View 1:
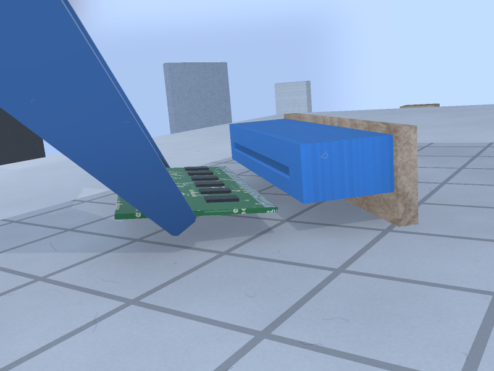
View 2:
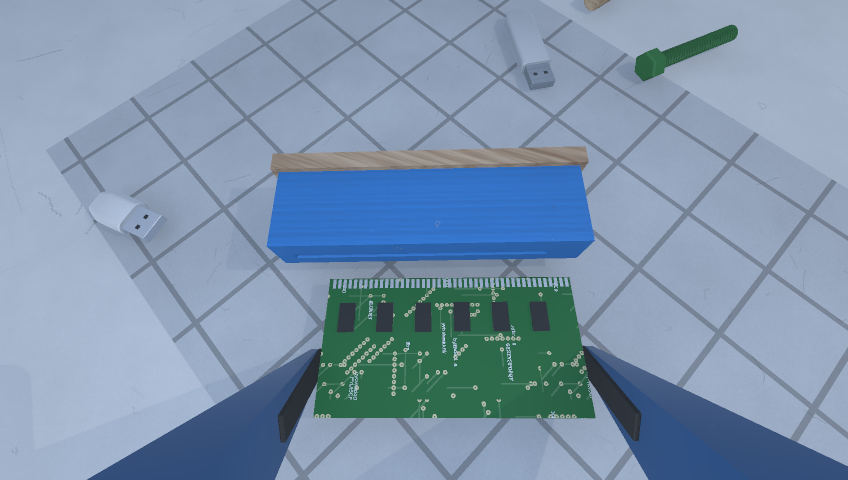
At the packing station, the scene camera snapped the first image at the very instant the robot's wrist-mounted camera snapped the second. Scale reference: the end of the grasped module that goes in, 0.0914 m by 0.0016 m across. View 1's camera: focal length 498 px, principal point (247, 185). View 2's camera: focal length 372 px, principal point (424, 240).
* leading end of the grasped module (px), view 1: (246, 184)
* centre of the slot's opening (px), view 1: (255, 156)
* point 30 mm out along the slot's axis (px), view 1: (182, 164)
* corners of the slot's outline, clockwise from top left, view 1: (233, 143), (287, 168), (287, 176), (234, 148)
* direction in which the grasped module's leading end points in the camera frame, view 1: [0.98, -0.03, 0.21]
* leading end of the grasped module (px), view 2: (448, 278)
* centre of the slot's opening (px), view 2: (420, 254)
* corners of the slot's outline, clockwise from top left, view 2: (298, 255), (543, 250), (541, 253), (301, 257)
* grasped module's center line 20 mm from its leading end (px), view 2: (450, 330)
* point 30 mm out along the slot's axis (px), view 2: (420, 337)
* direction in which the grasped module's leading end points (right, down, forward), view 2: [0.00, -0.89, 0.45]
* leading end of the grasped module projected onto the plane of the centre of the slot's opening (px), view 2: (448, 261)
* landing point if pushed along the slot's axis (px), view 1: (263, 182)
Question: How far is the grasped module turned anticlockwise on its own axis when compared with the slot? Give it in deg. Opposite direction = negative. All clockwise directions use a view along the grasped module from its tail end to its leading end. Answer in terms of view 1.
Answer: 0
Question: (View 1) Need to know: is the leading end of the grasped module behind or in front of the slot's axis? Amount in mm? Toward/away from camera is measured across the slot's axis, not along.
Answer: in front, 8.8 mm
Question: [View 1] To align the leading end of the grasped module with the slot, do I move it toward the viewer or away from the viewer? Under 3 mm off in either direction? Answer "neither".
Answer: away
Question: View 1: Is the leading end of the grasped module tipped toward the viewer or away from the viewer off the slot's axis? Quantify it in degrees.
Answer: 0 degrees
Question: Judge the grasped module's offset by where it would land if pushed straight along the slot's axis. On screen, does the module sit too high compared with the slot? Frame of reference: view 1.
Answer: No
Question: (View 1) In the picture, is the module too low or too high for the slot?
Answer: It's too low in the picture.
